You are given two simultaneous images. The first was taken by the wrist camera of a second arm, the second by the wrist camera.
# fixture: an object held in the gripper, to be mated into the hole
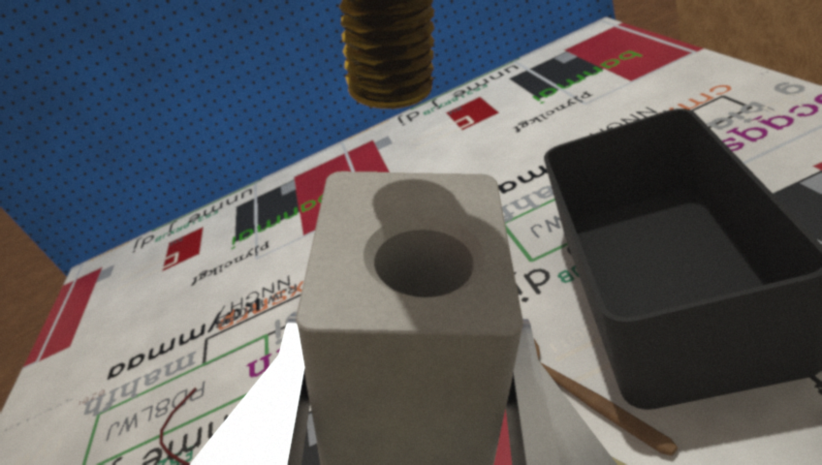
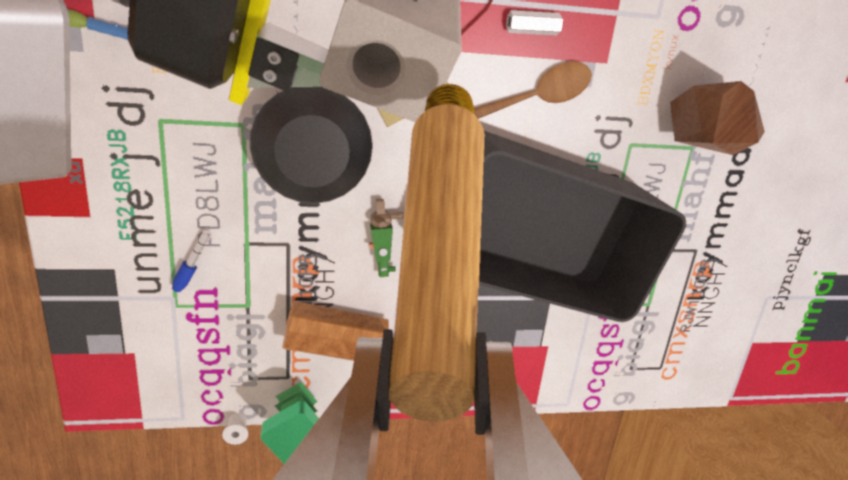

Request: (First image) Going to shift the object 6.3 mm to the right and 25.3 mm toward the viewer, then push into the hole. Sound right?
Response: No. Tilt the object's back end 2° away from the viewer, pivoting on its tip. Then make that move, and guide it straight in.
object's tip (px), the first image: x=390, y=89
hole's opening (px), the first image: x=424, y=253
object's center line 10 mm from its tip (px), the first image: x=388, y=35
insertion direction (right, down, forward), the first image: [-0.01, 0.77, 0.64]
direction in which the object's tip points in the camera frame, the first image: [0.02, 0.74, 0.67]
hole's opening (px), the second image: x=376, y=68
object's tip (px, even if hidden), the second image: x=449, y=104
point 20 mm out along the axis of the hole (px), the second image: x=370, y=96
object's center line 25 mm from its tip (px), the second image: x=447, y=144
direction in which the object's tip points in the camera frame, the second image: [0.07, -0.64, 0.76]
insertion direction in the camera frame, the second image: [0.04, -0.68, 0.74]
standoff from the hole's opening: 17.7 mm
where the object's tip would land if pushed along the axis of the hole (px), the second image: x=449, y=79
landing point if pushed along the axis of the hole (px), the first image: x=391, y=170
